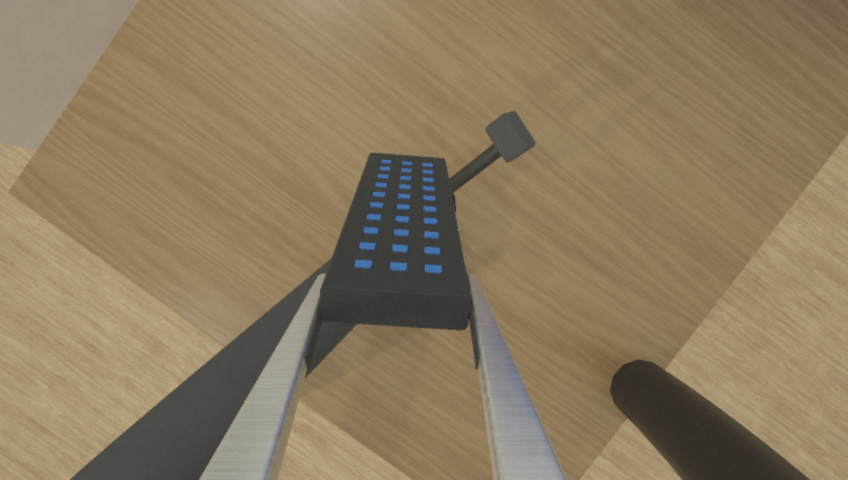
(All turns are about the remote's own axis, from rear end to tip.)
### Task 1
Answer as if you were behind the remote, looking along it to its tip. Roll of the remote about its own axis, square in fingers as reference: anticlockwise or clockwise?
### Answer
Clockwise
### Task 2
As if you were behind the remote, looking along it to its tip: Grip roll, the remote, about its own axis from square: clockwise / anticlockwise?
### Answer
Clockwise
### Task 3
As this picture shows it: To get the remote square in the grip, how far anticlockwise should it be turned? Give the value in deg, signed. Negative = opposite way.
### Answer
5
